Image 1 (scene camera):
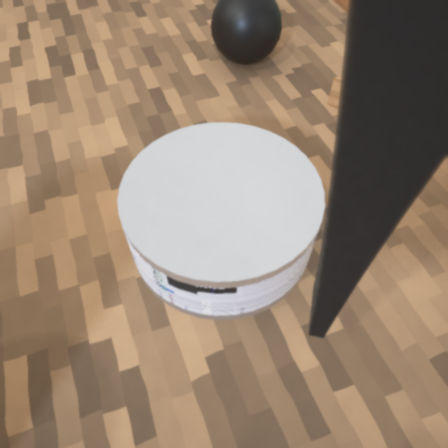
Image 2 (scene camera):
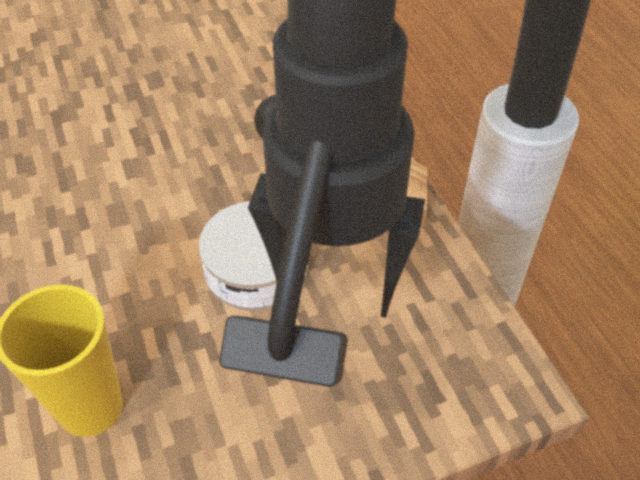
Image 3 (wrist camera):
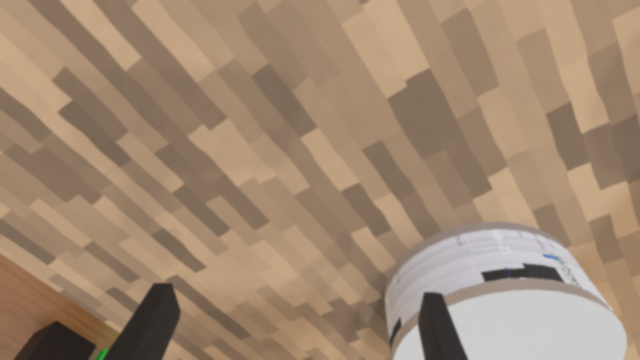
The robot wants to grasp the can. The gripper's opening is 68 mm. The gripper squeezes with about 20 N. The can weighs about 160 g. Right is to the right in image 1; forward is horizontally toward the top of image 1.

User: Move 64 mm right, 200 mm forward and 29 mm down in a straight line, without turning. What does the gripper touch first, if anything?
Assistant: Nothing
